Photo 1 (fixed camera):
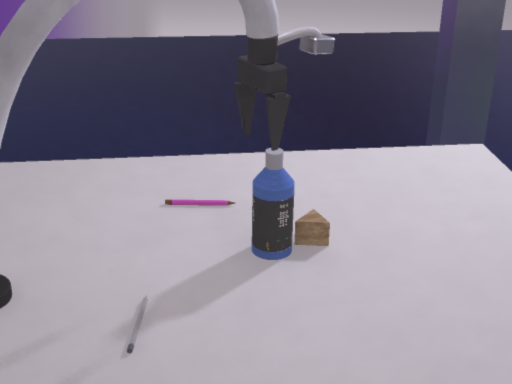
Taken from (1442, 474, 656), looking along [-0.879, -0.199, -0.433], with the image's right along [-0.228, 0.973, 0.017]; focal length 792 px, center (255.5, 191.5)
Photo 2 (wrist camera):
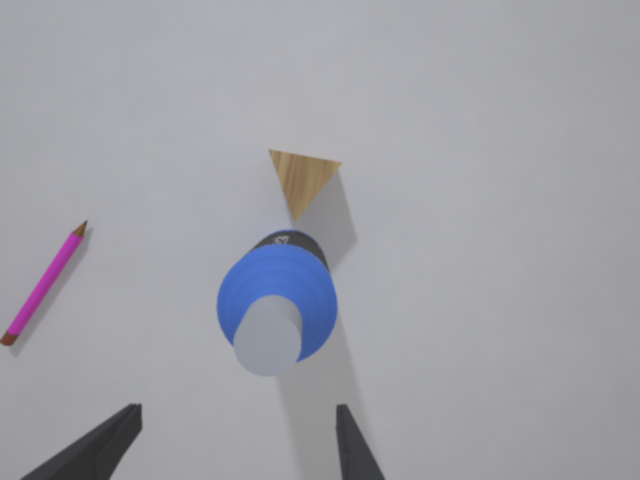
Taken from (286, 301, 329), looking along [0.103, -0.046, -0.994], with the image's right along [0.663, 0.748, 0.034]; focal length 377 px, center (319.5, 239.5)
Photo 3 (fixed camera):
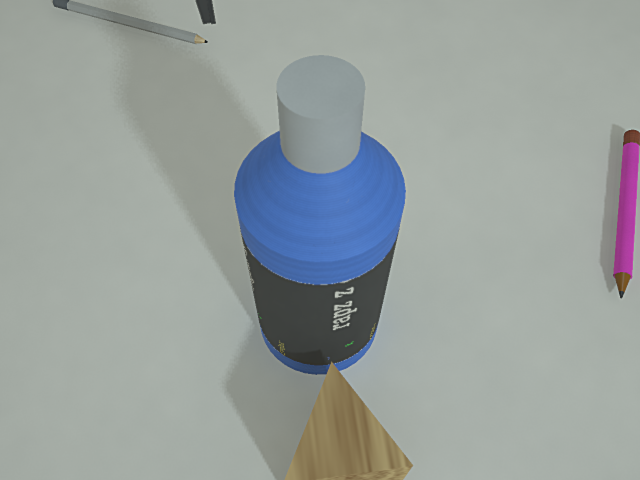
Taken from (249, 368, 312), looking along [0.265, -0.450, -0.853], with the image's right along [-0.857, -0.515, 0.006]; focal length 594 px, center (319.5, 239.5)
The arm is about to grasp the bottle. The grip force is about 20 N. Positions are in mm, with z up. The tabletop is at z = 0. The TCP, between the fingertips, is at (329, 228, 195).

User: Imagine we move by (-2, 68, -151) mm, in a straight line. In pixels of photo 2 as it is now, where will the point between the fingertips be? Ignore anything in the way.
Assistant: (339, 244)

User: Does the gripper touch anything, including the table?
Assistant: Yes.
